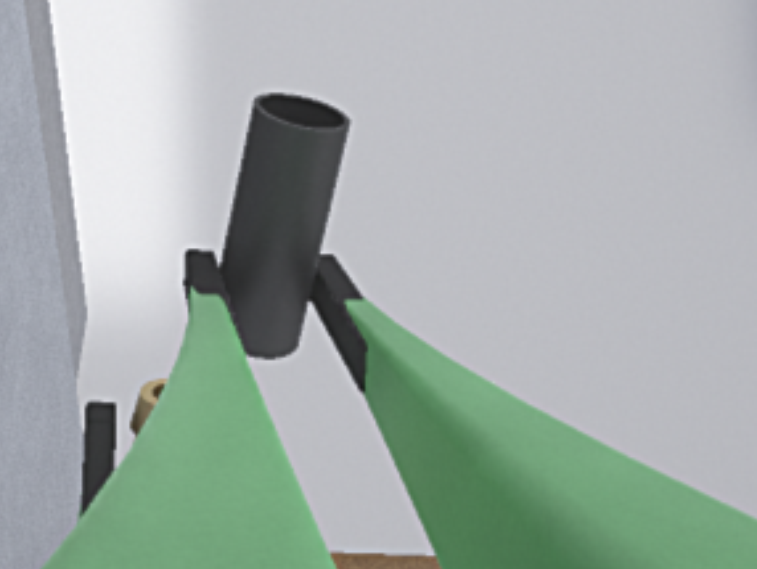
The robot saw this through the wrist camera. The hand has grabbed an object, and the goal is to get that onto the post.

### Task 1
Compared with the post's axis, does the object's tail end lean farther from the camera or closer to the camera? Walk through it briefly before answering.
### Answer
If it were straight, the object would be seen about 68° from end-on
It's seen about 58° from end-on
Its tail end leans 68 - 58 = 10° closer to the camera, so its leading end points farther from the camera
So: closer
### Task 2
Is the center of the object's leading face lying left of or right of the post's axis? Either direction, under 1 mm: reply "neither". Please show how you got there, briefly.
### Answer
Leading end at (253, 331), post at (171, 392)
Gap along the axis ≈ 9.1 mm
Pushed straight on, it lands at (251, 377)
Its miss has a component of 78.4 px right
Scale that way ≈ 5.26 px/mm
Offset = 78.4 / 5.26 = 14.9 mm
So: right
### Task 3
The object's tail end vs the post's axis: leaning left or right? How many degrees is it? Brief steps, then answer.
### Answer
Leading end at (253, 331)
30 mm back along its center line: (283, 192)
If it were straight, that would be at (261, 179)
The difference has a component of 22.0 px right
At about 5.31 px/mm, that's 22.0 / 5.31 = 4.1 mm
Its tail end leans asin(4.1 / 30) = 8° that way, so its leading end points left
So: right, 8°
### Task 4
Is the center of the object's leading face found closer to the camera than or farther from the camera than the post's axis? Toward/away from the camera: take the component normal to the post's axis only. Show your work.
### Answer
Leading end at (253, 331), post at (171, 392)
Gap along the axis ≈ 9.1 mm
Pushed straight on, it lands at (251, 377)
Its miss has a component of 22.7 px farther from the camera
Scale that way ≈ 2.38 px/mm
Offset = 22.7 / 2.38 = 9.5 mm
So: farther
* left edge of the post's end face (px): (140, 389)
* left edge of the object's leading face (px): (208, 322)
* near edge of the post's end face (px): (169, 407)
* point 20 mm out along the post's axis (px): (176, 288)
